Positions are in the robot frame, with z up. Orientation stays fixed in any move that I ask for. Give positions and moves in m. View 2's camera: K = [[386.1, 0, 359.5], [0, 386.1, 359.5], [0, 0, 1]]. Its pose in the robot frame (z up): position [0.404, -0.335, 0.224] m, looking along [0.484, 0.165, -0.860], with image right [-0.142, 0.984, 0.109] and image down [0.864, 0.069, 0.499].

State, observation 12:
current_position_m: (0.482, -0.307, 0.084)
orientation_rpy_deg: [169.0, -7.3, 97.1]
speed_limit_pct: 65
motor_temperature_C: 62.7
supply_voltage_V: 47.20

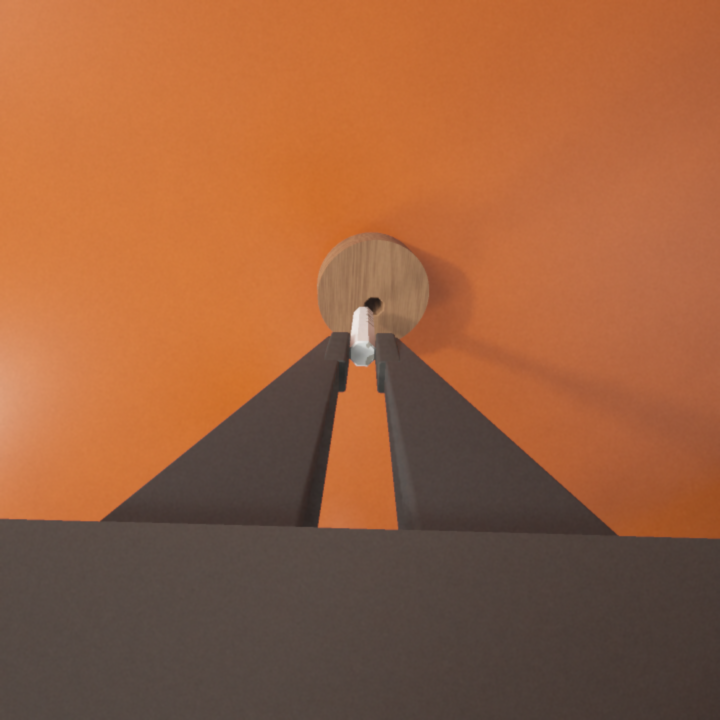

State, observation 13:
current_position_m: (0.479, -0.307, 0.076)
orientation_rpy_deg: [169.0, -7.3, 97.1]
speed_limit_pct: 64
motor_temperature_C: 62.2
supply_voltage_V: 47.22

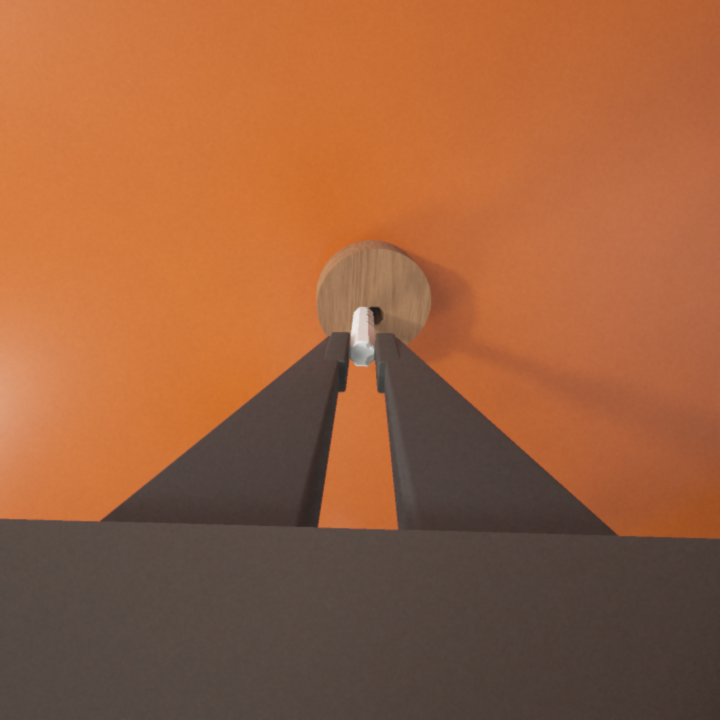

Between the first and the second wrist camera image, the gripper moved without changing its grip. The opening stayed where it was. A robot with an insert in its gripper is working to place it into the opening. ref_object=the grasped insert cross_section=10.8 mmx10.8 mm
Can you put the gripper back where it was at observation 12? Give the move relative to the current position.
(0.003, 0.000, 0.008)
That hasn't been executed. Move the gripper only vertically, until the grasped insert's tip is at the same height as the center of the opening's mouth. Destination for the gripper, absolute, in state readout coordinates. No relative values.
(0.479, -0.307, 0.075)
